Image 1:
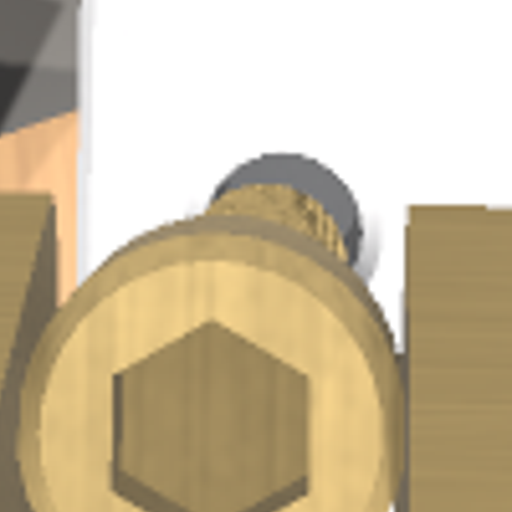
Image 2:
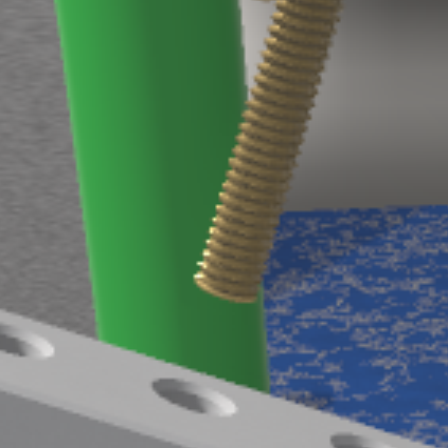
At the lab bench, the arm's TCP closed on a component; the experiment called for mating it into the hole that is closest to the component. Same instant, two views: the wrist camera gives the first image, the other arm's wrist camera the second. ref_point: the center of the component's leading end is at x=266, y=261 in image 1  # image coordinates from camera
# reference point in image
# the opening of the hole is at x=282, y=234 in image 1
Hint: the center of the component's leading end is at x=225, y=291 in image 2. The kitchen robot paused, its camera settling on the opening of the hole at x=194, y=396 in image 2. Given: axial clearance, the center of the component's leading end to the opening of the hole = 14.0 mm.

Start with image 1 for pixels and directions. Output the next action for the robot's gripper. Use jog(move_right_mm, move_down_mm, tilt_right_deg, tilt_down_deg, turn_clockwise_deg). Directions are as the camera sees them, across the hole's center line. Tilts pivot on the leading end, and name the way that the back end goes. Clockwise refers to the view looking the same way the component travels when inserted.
jog(0.4, 0.0, 0, 0, 0)
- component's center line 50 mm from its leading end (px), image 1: x=212, y=429
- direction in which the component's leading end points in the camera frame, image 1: [0.00, 0.08, 1.00]
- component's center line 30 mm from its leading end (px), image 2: x=296, y=49
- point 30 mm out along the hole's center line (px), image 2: x=261, y=166
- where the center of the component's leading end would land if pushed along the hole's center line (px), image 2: x=194, y=396
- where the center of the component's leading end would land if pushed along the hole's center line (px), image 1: x=275, y=233
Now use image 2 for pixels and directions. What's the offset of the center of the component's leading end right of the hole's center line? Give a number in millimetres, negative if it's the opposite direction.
0.0
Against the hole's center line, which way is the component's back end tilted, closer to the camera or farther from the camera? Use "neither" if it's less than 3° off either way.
neither
